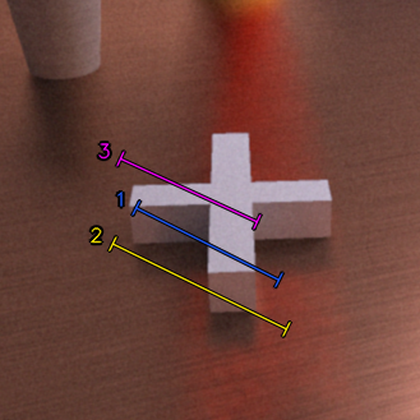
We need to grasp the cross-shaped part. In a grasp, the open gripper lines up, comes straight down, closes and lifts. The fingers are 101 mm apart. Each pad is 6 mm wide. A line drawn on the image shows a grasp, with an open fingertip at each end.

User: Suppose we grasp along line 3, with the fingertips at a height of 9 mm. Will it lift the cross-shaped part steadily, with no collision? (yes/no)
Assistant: no
